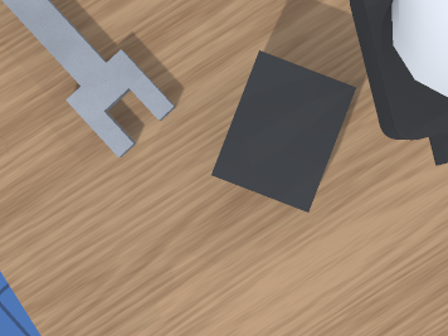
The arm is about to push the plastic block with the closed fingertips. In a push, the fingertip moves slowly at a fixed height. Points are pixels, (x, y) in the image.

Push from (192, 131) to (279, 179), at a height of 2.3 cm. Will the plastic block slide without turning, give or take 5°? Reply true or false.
false
